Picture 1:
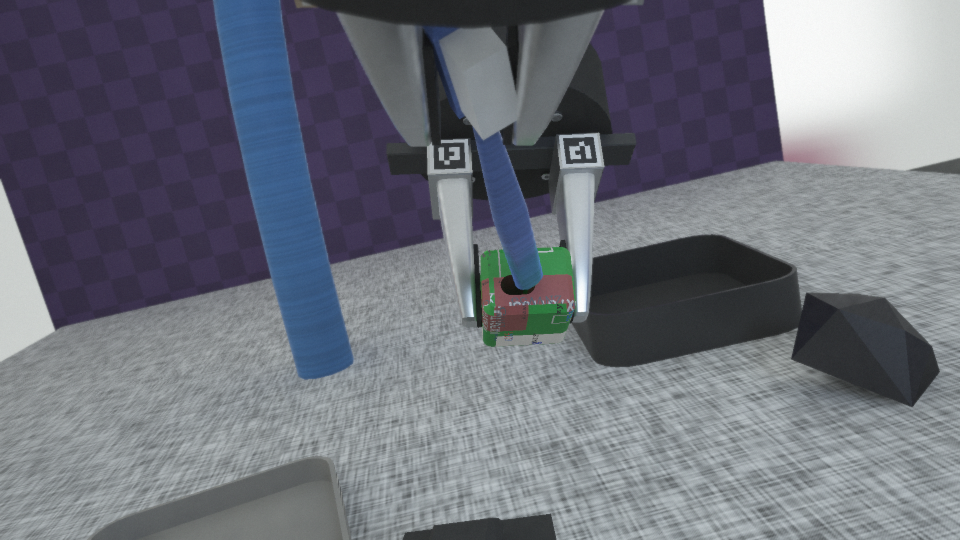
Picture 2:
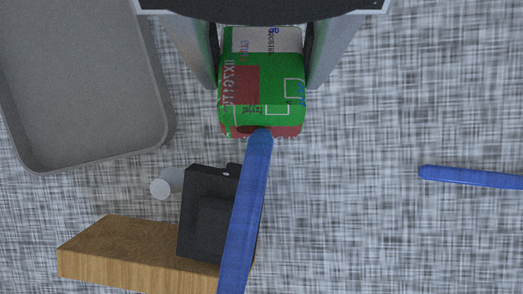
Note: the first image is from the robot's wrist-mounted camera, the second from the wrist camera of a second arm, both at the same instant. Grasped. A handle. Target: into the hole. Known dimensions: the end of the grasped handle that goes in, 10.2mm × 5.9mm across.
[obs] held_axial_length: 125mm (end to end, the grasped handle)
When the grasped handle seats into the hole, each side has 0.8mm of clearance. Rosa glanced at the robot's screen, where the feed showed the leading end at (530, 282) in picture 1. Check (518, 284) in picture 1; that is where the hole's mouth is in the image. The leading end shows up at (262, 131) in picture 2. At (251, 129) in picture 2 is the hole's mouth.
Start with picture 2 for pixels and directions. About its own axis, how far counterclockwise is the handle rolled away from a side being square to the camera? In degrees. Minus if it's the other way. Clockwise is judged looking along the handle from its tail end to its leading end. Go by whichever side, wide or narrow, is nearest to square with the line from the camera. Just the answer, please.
32
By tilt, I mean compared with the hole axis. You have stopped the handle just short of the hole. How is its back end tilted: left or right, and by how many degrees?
Left, 10°
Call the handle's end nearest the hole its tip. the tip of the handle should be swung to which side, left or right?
left
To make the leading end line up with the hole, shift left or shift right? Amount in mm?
4 mm left
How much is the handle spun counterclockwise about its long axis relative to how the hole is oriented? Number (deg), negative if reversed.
27
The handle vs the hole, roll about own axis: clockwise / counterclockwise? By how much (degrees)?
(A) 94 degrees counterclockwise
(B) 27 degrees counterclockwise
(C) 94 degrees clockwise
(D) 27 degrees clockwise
B
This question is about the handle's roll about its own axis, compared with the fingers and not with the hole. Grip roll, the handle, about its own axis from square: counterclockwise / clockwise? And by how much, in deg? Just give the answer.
29 degrees counterclockwise
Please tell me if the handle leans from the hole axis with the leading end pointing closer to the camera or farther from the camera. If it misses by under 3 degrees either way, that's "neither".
neither
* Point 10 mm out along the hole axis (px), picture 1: (519, 272)
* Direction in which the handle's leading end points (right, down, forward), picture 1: [0.18, 0.40, 0.90]
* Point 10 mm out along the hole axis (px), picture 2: (251, 154)
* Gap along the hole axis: 1 mm
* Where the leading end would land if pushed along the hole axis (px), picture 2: (262, 129)
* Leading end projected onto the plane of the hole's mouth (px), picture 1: (530, 283)
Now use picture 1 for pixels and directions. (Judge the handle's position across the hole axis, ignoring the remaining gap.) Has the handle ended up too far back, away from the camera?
Yes
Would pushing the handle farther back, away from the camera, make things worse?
Yes
